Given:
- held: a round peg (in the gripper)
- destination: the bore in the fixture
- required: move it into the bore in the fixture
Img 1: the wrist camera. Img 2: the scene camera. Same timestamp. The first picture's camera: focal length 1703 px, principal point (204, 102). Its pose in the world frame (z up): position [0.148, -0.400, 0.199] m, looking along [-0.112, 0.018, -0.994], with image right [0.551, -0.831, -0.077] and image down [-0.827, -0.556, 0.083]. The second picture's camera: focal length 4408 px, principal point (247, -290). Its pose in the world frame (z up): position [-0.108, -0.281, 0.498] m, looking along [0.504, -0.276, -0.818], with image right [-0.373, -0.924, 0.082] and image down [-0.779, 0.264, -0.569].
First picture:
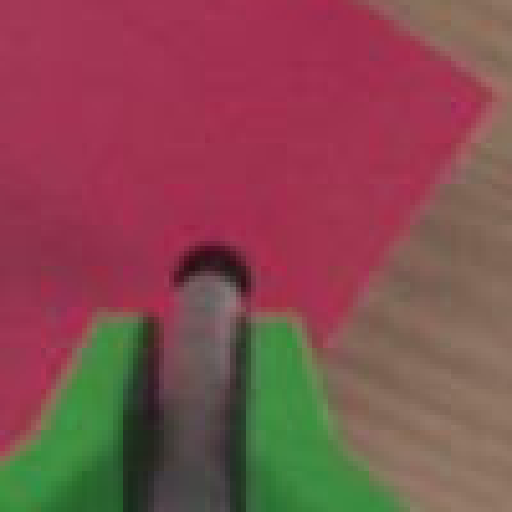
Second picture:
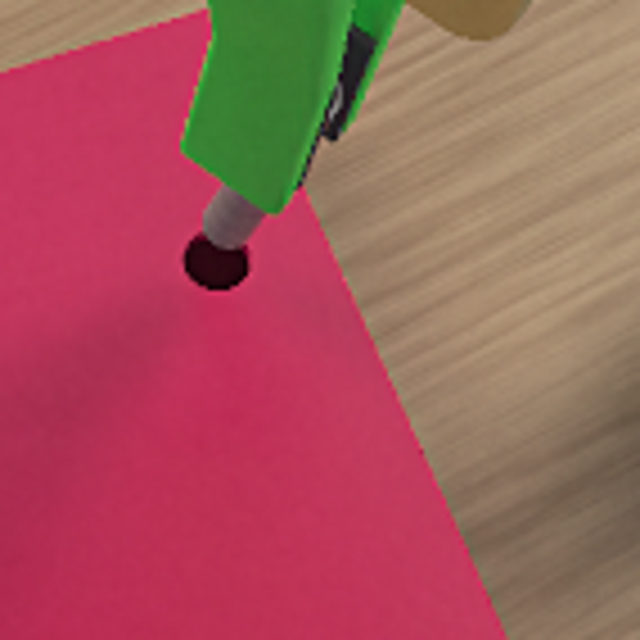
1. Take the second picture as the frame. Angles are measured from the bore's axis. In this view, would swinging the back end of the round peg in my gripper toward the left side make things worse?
No
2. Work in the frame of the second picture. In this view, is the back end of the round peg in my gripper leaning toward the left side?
No
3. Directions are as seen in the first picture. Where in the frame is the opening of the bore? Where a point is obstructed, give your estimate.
(211, 281)
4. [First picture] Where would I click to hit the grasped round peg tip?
(208, 303)
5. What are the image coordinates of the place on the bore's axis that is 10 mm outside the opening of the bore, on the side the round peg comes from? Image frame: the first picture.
(204, 300)
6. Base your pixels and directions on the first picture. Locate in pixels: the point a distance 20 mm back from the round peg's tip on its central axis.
(200, 390)
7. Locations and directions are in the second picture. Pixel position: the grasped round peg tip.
(227, 223)
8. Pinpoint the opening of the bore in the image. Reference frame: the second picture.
(217, 260)
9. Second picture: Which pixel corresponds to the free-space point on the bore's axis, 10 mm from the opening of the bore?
(223, 220)
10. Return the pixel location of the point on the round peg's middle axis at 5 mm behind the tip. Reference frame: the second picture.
(238, 207)
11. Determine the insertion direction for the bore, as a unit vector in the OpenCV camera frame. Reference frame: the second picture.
[-0.08, 0.57, 0.82]
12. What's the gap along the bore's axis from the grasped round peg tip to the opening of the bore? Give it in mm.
9.3 mm
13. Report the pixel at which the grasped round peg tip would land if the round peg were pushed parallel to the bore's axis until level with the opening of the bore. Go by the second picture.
(221, 260)
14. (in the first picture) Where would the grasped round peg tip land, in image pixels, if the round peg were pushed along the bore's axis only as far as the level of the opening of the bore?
(214, 285)
